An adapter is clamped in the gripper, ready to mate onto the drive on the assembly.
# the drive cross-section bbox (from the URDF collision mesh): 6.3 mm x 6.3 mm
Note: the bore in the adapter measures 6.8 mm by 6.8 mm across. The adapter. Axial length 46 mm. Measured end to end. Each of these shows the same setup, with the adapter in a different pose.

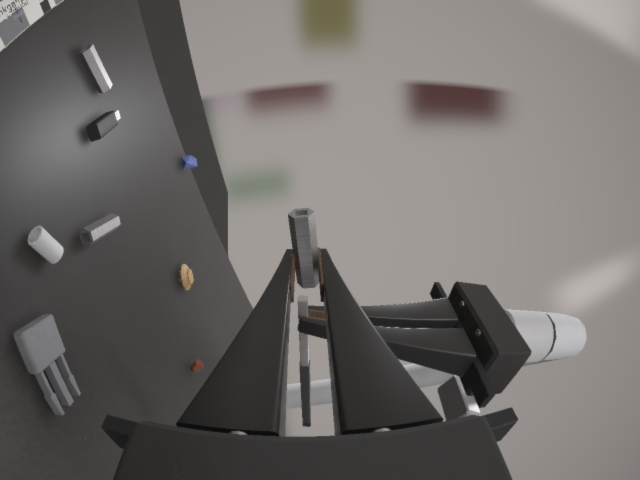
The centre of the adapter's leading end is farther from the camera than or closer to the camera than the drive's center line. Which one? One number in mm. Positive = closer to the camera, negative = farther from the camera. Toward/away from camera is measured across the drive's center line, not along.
5.3
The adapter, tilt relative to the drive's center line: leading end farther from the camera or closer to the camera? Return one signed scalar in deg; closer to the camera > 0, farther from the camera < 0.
-3
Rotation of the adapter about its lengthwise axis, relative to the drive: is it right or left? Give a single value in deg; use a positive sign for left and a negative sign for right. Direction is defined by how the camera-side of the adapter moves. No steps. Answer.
-4
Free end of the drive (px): (302, 298)
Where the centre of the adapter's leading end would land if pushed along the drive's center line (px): (309, 303)

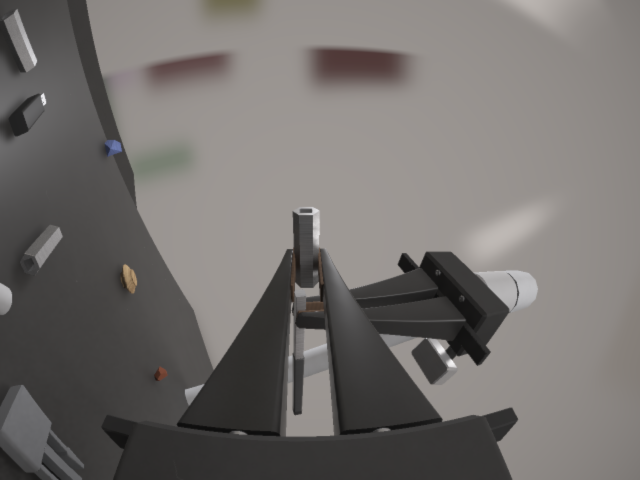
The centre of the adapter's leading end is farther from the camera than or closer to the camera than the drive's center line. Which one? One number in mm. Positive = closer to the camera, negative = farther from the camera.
-3.4
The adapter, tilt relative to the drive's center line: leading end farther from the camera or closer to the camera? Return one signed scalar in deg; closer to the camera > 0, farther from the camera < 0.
6
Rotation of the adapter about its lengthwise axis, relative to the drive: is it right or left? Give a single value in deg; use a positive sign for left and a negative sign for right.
14
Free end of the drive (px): (300, 293)
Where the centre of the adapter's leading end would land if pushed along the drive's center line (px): (306, 289)

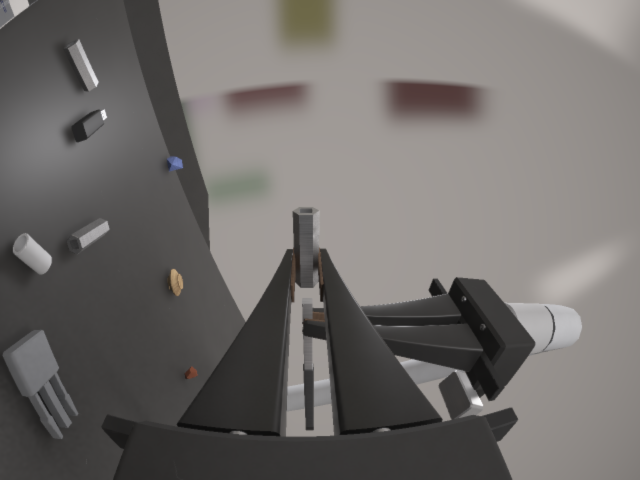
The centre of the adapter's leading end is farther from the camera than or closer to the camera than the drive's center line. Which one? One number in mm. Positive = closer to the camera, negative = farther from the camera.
0.0
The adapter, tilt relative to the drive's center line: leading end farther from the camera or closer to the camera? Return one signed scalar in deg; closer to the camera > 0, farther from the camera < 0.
0
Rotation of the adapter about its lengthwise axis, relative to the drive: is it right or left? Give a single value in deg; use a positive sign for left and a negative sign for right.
0
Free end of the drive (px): (307, 301)
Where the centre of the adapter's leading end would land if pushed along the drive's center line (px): (307, 301)
